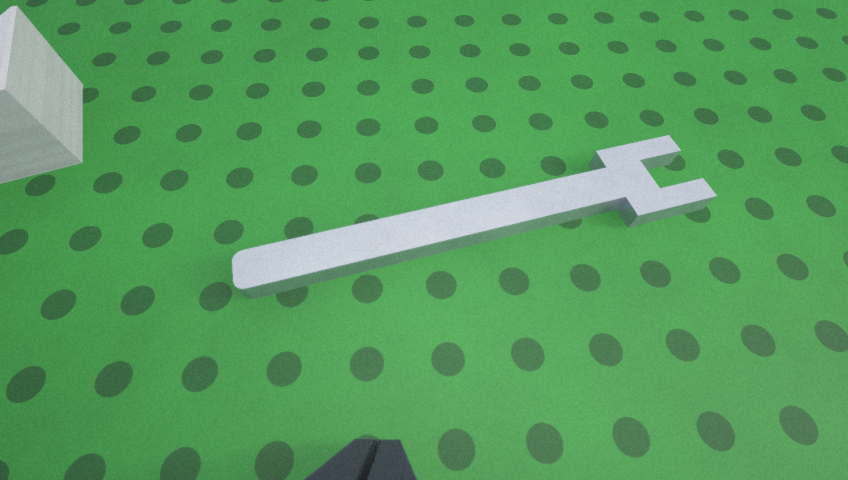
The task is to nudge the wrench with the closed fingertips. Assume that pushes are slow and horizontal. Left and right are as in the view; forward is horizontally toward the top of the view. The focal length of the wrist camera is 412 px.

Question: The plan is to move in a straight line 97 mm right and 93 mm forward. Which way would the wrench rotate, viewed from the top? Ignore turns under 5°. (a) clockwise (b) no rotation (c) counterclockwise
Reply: c
